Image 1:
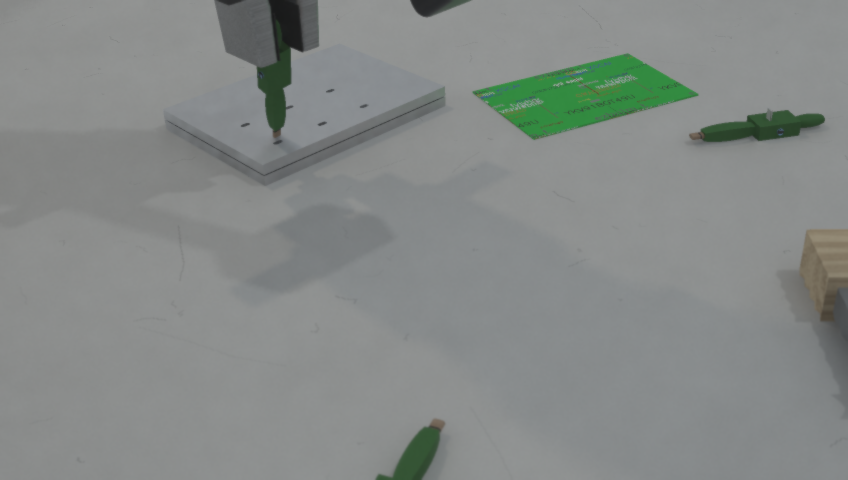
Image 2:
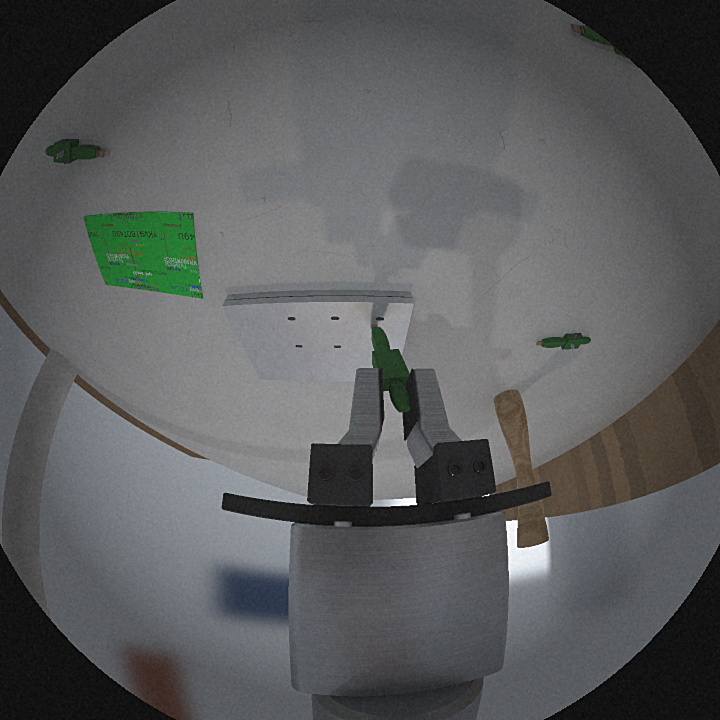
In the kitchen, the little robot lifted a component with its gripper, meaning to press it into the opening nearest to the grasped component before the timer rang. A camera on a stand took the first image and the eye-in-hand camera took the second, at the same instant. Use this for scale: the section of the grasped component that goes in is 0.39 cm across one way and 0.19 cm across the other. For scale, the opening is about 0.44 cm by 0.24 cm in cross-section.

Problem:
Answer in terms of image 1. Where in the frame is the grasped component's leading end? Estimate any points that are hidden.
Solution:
[276, 135]

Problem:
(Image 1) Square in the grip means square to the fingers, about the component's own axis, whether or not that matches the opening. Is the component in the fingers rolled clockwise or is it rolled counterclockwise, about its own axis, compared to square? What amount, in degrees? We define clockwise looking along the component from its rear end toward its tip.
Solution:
Can't tell exactly from this view: probably between 29.0° clockwise and 8.0° counterclockwise. A closer look or another angle would help.

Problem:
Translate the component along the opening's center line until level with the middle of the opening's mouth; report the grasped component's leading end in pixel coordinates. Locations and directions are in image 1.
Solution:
[277, 136]

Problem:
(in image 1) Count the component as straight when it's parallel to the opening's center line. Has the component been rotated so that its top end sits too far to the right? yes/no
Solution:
yes

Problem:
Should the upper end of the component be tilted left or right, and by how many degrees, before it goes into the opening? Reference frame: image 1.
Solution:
Left, 3.1 degrees

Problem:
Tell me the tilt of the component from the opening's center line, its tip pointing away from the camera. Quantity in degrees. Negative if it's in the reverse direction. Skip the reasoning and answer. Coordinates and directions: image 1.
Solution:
18.9

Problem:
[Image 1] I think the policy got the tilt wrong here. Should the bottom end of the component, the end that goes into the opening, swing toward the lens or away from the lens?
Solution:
toward

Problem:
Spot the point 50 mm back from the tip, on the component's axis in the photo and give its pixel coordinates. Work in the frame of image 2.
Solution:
[398, 391]

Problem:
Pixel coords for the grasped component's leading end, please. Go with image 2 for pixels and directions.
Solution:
[373, 325]

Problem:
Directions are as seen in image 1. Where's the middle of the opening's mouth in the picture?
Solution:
[278, 142]

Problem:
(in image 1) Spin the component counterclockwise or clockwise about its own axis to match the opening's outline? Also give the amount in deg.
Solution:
Unclear from this view: probably between 24.0° clockwise and 13.0° counterclockwise. I'd look again from closer, or from another side.

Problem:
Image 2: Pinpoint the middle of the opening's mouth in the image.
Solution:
[379, 318]

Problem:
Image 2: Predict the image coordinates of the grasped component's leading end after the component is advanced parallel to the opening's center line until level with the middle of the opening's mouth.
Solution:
[373, 324]

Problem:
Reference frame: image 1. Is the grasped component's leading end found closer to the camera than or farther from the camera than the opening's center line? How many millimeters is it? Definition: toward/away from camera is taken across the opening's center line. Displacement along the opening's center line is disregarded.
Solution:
farther, 5.3 mm

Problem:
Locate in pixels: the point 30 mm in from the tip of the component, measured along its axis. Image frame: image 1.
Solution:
[274, 80]

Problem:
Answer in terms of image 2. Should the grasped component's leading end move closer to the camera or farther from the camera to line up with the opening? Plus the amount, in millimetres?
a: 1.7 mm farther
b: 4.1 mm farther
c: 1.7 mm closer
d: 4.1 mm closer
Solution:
d

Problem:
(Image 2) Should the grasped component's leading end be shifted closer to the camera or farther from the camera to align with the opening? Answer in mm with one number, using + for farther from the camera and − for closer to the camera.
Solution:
-4.1
